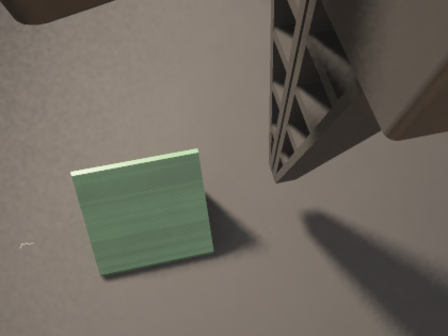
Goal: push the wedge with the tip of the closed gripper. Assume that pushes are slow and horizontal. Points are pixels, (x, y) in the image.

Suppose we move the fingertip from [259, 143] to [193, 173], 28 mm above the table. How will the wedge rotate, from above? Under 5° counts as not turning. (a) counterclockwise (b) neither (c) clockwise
b
